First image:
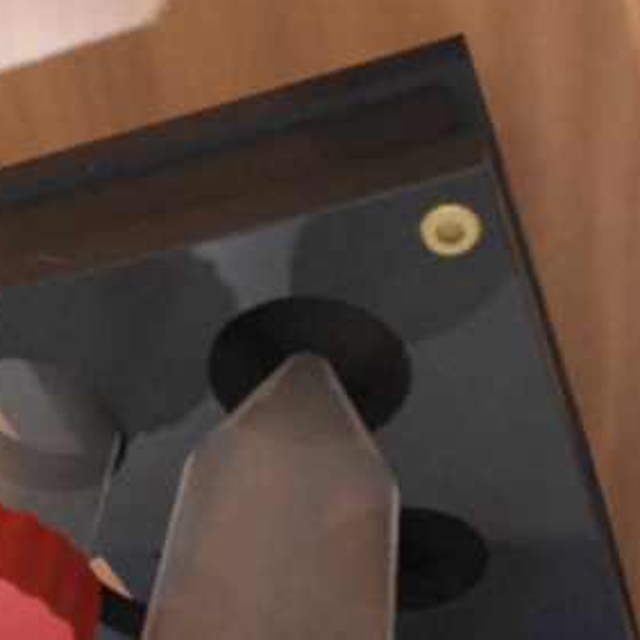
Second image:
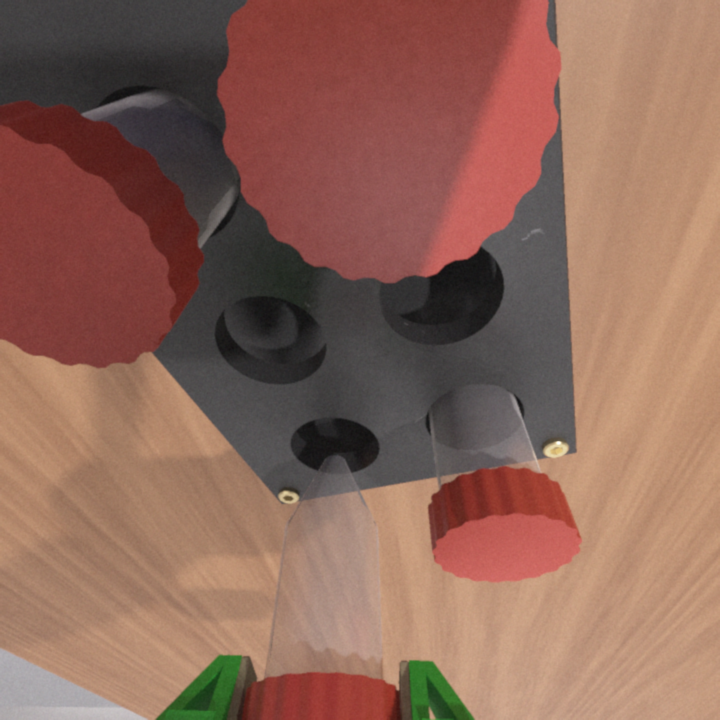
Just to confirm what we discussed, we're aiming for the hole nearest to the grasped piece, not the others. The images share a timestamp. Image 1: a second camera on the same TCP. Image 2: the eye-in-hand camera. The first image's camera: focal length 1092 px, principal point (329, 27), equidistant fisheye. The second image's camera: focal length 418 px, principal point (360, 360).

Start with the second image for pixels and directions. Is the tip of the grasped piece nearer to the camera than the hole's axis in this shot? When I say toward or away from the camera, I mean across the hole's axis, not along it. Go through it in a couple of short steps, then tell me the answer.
The second image: leading end at (335, 461), hole at (335, 447)
The first image: leading end at (307, 370), hole at (309, 375)
Let g be the gap along the axis, d the offset away from the second image's camera, and s the offset to the right in the second image
s ≈ 0.4 mm
In the second image it looks 3.5 mm out along the axis: 0.79 g + 0.62 d = 3.5
In the first image it looks -0.6 mm out along the axis: 0.67 g - 0.74 d - 0.03 s = -0.6
Solving: g = 2.2 mm, d = 2.8 mm
Answer: No

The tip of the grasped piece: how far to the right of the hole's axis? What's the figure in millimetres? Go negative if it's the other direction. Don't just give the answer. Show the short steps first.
Leading end at (335, 461), hole at (335, 447)
Gap along the axis ≈ 2.3 mm
Pushed straight in, it lands at (335, 454)
Its miss has a component of 1.4 px to the right
Scale that way ≈ 3.74 px/mm
Offset = 1.4 / 3.74 = 0.4 mm
Answer: +0.4

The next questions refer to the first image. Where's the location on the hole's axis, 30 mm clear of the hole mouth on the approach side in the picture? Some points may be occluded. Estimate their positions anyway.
(292, 581)

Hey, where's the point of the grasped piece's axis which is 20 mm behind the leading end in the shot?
(288, 501)

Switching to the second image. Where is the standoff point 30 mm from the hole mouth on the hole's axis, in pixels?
(323, 562)

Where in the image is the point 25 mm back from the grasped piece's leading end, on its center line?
(330, 556)

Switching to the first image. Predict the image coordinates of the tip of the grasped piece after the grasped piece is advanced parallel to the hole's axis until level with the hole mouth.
(308, 357)
